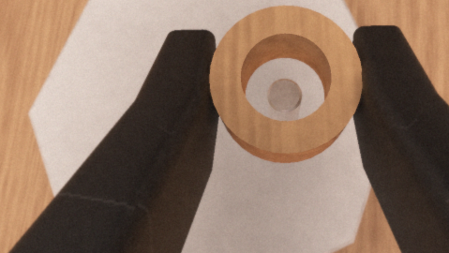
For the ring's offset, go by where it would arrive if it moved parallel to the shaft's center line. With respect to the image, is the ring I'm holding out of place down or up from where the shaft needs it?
down
